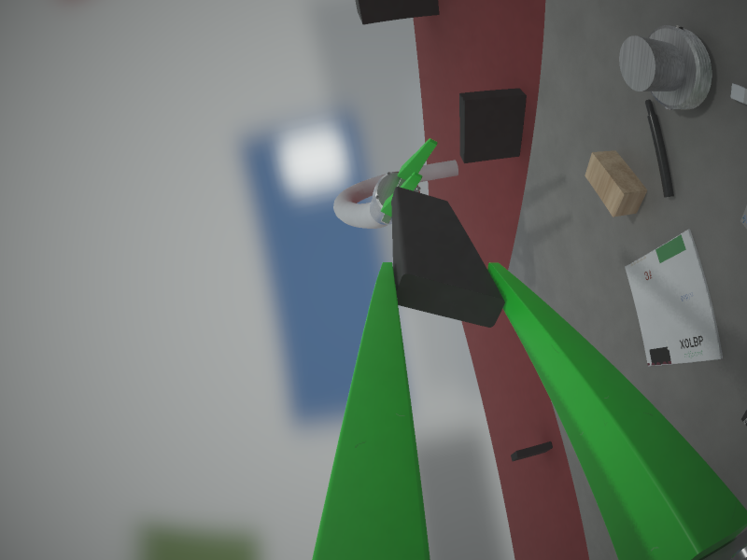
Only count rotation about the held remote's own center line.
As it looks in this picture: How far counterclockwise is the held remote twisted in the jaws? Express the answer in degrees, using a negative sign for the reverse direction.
-15.0
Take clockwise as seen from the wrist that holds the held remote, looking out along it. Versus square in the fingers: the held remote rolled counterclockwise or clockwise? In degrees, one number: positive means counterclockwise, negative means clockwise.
-15.0
